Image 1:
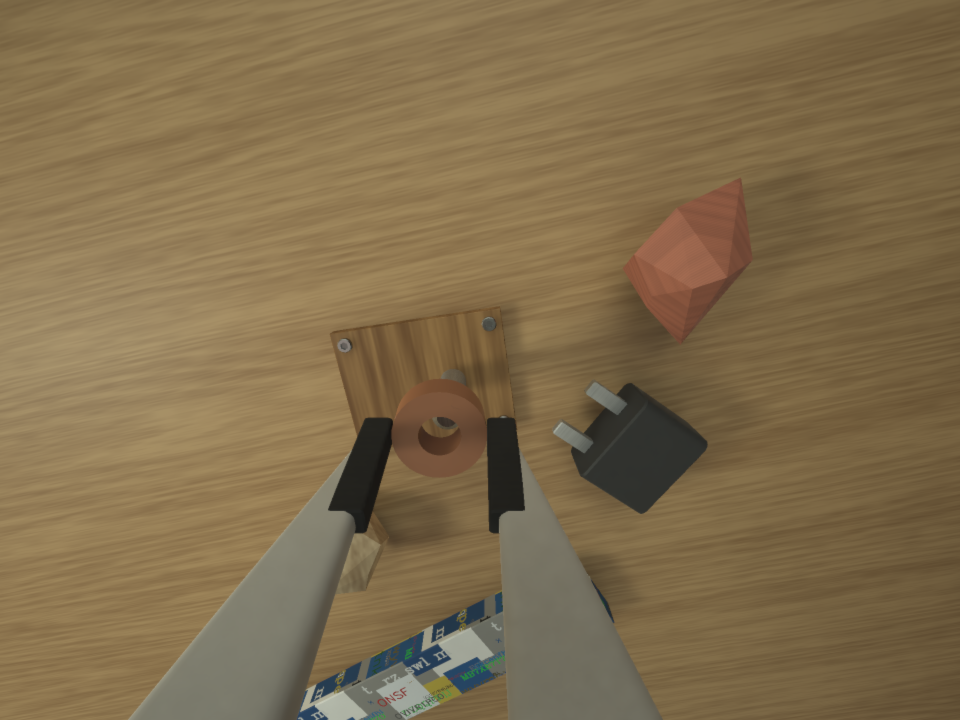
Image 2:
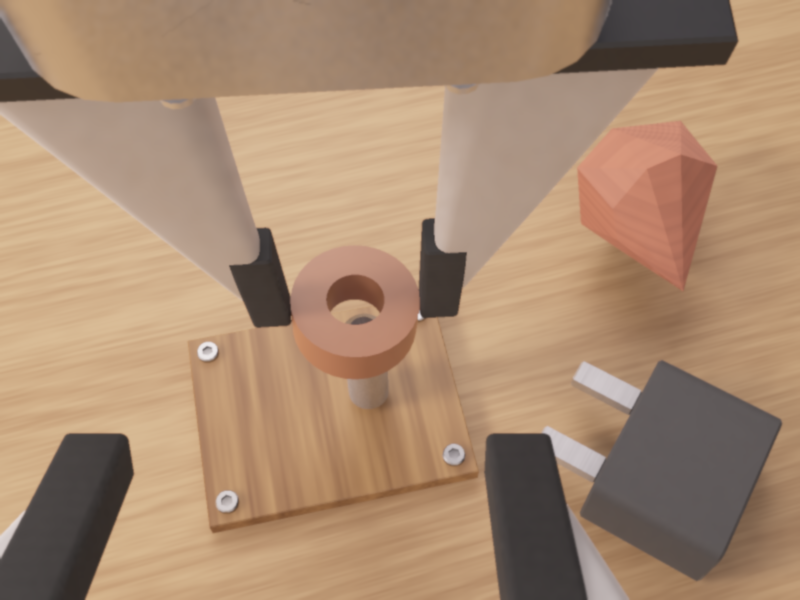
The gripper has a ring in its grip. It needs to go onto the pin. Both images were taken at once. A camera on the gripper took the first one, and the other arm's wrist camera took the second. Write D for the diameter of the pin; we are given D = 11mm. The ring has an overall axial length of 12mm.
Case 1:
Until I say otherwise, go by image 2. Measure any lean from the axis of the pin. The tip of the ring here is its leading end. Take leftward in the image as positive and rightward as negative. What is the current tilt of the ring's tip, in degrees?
3°
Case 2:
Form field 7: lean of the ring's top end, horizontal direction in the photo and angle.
Right, 3°
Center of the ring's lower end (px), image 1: (440, 419)
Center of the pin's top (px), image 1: (446, 417)
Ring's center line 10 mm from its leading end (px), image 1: (439, 433)
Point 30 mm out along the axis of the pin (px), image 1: (438, 465)
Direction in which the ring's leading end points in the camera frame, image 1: [-0.06, -0.31, 0.95]
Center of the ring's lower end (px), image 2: (354, 324)
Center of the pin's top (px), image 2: (363, 329)
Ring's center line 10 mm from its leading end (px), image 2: (355, 303)
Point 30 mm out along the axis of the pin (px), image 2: (357, 263)
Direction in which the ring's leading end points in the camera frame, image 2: [-0.05, 0.50, 0.86]
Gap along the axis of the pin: 2.2 mm
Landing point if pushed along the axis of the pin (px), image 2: (355, 328)
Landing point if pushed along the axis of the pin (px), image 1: (441, 416)
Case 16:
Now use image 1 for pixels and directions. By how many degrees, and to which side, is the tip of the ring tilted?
3° to the left
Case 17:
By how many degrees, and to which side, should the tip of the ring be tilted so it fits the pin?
3° to the right
